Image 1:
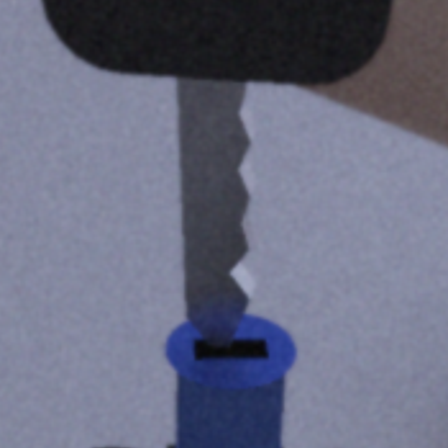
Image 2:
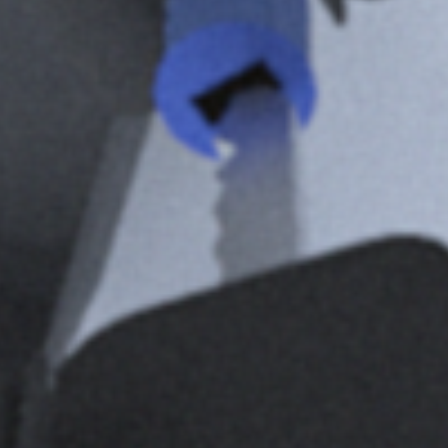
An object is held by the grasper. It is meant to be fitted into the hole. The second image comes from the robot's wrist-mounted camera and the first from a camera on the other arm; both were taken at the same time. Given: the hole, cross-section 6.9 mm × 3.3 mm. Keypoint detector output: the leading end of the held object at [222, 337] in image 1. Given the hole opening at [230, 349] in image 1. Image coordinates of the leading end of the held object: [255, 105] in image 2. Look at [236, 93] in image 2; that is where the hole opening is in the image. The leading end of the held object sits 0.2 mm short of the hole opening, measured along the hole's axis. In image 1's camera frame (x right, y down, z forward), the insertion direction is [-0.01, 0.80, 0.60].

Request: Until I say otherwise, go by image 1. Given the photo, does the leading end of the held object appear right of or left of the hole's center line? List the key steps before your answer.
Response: Tip at [222, 337], hole at [230, 349]
Gap along the axis ≈ 0.2 mm
Pushed straight in, it lands at [222, 339]
Its miss has a component of 8.8 px left
Scale that way ≈ 10.72 px/mm
Offset = 8.8 / 10.72 = 0.8 mm
Answer: left
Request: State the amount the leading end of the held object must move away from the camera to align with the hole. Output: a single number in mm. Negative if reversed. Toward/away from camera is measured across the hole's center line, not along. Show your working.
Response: Image 1: tip at [222, 337], hole at [230, 349]
Image 2: tip at [255, 105], hole at [236, 93]
Let g be the gap along the axis, d the offset away from image 1's camera, and s the offset to the right in image 1
s ≈ -0.8 mm
In image 1 it looks 1.1 mm out along the axis: 0.82 g + 0.58 d = 1.1
In image 2 it looks 1.5 mm across the axis (right is positive): 0.51 d - 0.86 s = 1.5
Solving: g = 0.2 mm, d = 1.6 mm
Answer: -1.6
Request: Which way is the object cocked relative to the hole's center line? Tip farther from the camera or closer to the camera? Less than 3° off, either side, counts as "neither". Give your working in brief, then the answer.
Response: Tip at [222, 337]
30 mm back along its center line: [216, 34]
If it were straight, that would be at [232, 30]
The difference has a component of 4.3 px closer to the camera
At about 4.94 px/mm, that's 4.3 / 4.94 = 0.9 mm
Its rear end leans asin(0.9 / 30) = 2° that way, so its tip points farther from the camera
Answer: neither
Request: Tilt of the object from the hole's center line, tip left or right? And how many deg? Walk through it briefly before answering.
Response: Tip at [222, 337]
30 mm back along its center line: [216, 34]
If it were straight, that would be at [232, 30]
The difference has a component of 15.6 px left
At about 12.47 px/mm, that's 15.6 / 12.47 = 1.3 mm
Its rear end leans asin(1.3 / 30) = 2° that way, so its tip points right
Answer: right, 2°
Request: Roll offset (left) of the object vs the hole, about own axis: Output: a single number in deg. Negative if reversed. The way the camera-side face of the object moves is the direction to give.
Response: 13
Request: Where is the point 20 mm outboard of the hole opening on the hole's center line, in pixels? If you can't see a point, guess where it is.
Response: [238, 154]
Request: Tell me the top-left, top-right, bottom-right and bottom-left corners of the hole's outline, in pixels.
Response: [192, 339], [266, 338], [269, 359], [194, 360]
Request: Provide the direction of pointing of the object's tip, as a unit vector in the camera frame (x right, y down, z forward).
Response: [0.03, 0.78, 0.62]
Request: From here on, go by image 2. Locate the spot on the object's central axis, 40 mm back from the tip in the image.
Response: [263, 410]
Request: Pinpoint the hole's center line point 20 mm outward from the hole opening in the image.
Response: [231, 239]
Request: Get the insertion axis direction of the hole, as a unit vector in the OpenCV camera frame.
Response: [0.02, -0.56, 0.83]
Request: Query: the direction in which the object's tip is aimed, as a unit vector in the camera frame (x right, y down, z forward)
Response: [0.00, -0.52, 0.85]
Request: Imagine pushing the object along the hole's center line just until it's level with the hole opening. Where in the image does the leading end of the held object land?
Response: [255, 104]
